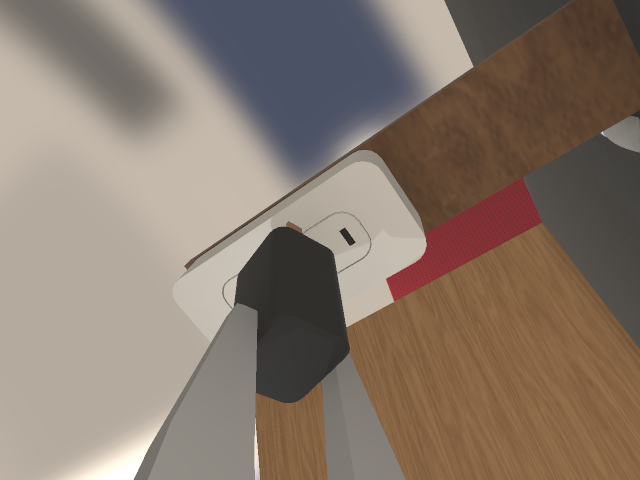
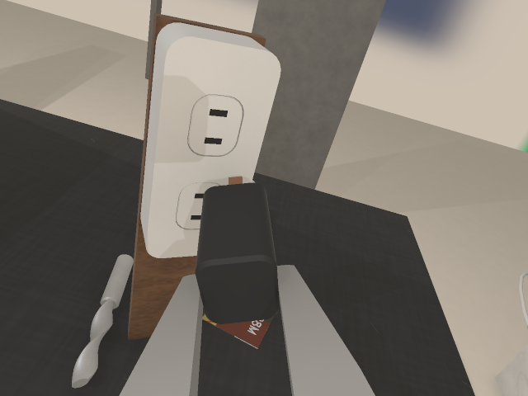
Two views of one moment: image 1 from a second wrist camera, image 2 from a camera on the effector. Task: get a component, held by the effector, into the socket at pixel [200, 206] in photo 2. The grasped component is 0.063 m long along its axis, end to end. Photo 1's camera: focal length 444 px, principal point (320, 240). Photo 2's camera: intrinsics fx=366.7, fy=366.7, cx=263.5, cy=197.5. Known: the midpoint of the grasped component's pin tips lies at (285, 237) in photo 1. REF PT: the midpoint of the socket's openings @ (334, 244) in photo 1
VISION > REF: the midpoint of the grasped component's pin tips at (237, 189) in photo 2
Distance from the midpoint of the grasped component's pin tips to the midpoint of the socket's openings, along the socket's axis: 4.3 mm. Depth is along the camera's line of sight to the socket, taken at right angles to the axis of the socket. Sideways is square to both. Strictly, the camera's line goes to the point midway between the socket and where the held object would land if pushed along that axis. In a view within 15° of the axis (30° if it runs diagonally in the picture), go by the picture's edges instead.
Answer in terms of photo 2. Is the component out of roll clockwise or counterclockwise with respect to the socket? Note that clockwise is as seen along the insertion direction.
counterclockwise

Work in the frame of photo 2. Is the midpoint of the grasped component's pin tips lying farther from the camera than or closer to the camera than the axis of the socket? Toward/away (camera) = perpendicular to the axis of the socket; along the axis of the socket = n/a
closer

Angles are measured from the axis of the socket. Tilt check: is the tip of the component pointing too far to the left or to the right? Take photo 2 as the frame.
right

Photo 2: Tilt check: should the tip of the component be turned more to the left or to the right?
left

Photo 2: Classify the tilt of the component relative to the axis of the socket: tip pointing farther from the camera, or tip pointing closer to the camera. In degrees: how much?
farther, 8 degrees

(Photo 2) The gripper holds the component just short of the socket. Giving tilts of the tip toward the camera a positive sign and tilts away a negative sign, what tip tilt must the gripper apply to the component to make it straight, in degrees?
+8°

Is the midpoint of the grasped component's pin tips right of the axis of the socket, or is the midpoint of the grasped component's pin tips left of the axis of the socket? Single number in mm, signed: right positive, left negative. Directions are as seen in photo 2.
19.0
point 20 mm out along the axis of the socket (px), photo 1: (329, 266)
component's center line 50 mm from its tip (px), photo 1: (286, 331)
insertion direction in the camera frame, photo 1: [0.12, -0.37, 0.92]
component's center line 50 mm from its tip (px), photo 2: (238, 266)
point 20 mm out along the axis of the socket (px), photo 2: (211, 233)
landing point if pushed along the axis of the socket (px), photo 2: (234, 184)
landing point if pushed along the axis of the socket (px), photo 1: (287, 233)
